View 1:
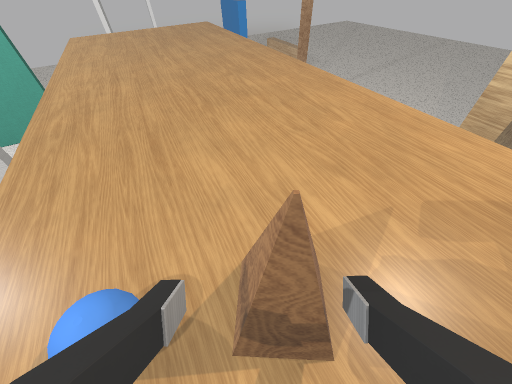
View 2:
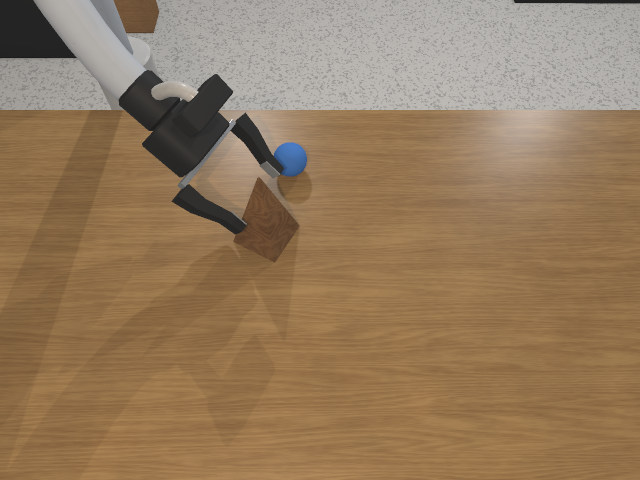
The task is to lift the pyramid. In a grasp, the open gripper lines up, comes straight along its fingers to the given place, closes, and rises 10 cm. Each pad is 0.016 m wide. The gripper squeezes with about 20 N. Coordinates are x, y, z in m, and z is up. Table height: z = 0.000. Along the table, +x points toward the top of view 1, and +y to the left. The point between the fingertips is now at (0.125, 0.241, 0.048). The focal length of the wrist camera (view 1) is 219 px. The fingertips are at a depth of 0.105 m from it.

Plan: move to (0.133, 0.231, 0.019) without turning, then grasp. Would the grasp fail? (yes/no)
no

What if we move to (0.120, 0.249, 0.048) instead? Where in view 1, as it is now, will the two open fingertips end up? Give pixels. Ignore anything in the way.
(166, 306) and (328, 303)

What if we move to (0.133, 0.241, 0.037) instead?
(194, 287) and (333, 284)

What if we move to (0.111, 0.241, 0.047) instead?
(178, 328) and (349, 325)

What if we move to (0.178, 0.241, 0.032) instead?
(208, 224) and (315, 221)

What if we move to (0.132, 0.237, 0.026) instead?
(205, 295) and (336, 293)

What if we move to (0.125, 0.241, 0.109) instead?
(128, 216) and (397, 208)

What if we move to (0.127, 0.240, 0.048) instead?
(188, 290) and (343, 287)
